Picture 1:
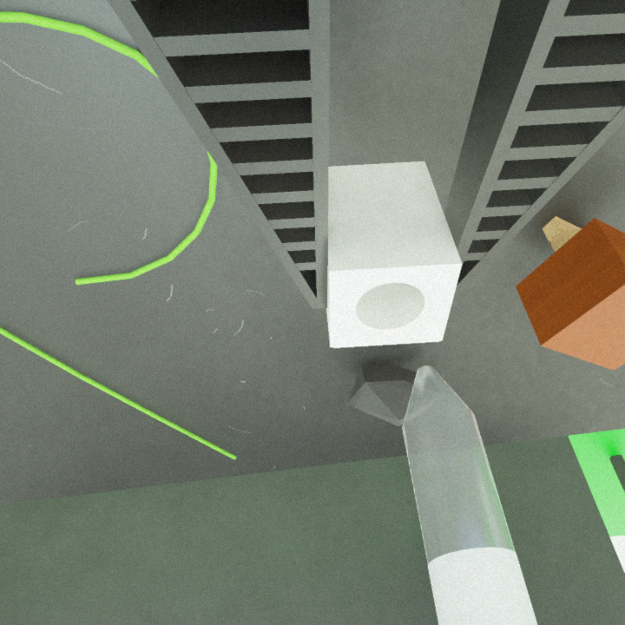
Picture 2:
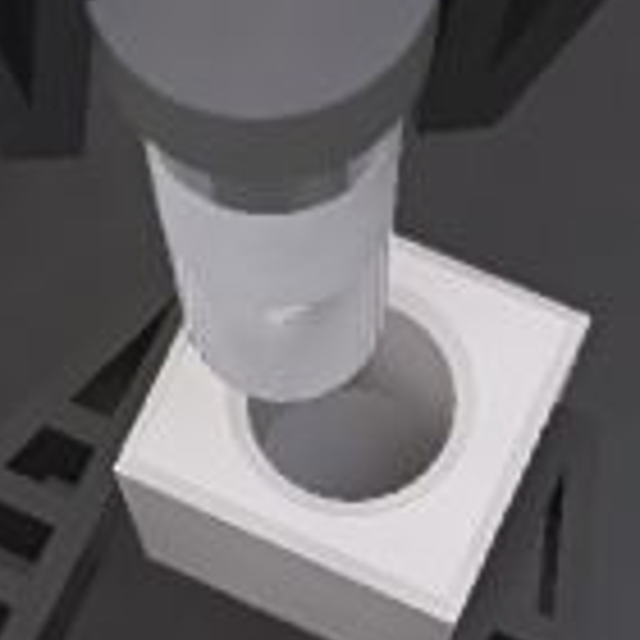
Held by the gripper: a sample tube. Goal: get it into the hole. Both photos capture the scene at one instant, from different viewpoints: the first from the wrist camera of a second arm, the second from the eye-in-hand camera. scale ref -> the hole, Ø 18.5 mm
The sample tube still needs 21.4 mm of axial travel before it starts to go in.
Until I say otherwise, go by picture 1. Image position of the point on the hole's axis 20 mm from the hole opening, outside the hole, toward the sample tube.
(404, 374)

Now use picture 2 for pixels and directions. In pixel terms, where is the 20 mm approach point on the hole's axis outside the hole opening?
(352, 338)

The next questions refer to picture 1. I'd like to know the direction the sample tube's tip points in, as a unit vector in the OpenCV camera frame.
[-0.06, -0.75, 0.66]

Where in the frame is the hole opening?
(391, 311)

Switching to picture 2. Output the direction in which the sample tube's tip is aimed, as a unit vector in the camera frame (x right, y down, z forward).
[0.13, 0.29, 0.95]

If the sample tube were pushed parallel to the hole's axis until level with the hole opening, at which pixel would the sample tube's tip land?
(290, 405)

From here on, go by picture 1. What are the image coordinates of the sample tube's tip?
(425, 370)

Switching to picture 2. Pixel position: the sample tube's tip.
(286, 346)

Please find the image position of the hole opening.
(350, 394)

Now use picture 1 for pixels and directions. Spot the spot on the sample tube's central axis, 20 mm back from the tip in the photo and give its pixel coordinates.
(444, 450)

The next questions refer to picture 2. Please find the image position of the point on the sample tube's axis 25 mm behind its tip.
(280, 262)

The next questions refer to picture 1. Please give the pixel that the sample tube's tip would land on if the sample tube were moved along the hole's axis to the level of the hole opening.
(409, 303)

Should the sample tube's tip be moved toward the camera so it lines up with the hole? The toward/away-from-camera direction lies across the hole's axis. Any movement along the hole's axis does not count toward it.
no

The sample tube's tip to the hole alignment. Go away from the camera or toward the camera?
away
